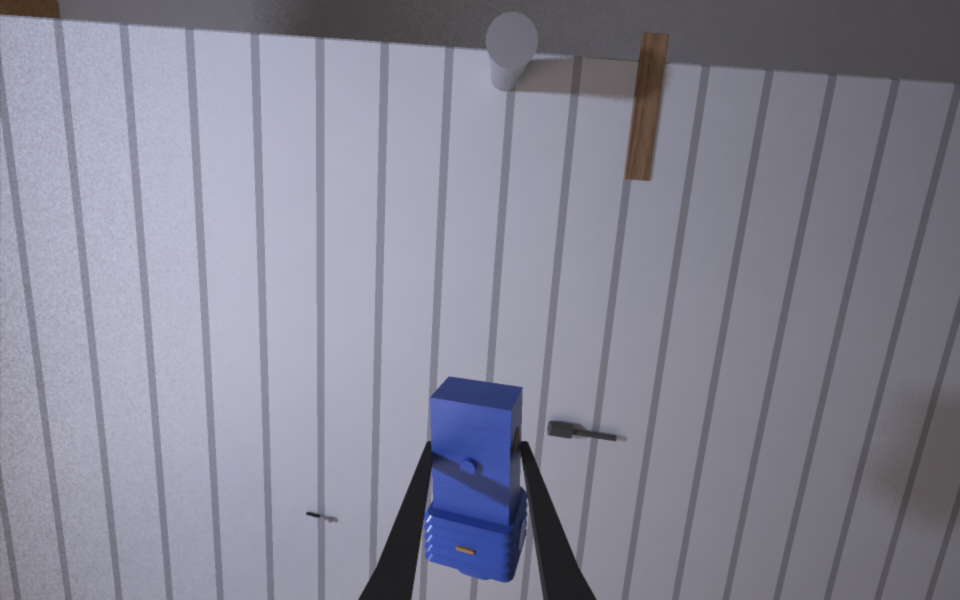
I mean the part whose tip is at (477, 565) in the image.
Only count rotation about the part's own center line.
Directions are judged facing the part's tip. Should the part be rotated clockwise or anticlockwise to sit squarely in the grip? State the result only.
clockwise
